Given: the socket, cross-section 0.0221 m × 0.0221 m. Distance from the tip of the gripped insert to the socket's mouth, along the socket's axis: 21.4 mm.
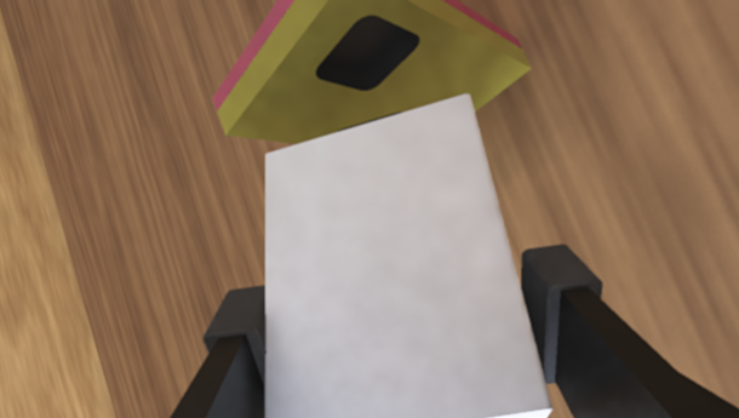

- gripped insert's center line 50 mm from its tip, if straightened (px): (455, 331)
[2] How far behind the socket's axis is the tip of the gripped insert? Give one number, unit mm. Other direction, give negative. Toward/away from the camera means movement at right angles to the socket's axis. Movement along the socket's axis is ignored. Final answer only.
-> 3.7
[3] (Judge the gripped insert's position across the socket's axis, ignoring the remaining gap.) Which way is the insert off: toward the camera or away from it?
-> Away from the camera, 3.7 mm.
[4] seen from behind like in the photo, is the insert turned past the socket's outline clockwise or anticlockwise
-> clockwise
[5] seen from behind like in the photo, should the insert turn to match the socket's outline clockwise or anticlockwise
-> anticlockwise
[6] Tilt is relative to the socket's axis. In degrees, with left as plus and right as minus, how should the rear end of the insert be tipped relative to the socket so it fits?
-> -11°
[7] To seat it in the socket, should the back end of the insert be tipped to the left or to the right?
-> right
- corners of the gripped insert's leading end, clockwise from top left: (327, 133), (410, 108), (429, 159), (358, 178)
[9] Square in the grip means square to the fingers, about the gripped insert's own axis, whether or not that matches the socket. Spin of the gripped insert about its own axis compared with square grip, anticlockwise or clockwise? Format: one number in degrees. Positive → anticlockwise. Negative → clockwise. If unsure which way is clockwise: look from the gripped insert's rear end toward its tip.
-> 13
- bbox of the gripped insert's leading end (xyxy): [327, 108, 429, 178]
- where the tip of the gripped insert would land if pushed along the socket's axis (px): (352, 74)
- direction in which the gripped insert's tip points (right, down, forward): [-0.13, -0.93, 0.35]
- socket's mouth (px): (368, 57)
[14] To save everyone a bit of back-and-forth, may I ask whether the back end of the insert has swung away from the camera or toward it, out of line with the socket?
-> Toward
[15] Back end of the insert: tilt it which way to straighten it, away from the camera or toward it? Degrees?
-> Away from the camera, 15°
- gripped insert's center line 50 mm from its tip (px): (408, 337)
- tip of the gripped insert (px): (381, 147)
